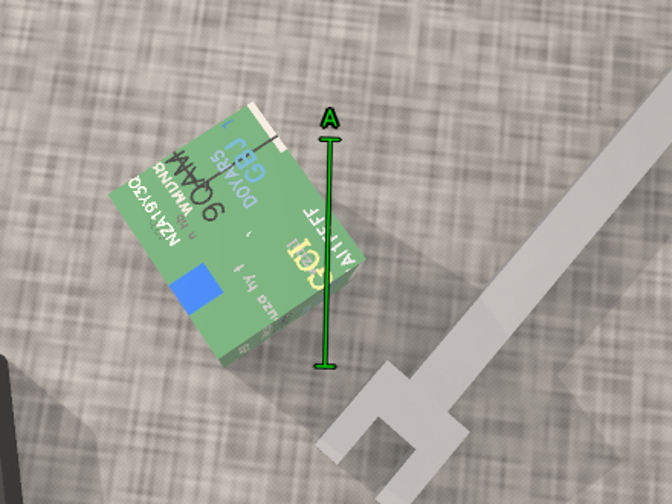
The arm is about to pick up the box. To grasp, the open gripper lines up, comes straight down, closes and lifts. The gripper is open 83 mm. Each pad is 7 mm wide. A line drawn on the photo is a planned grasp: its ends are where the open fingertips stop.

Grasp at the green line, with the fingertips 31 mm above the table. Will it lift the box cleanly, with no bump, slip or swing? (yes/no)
no
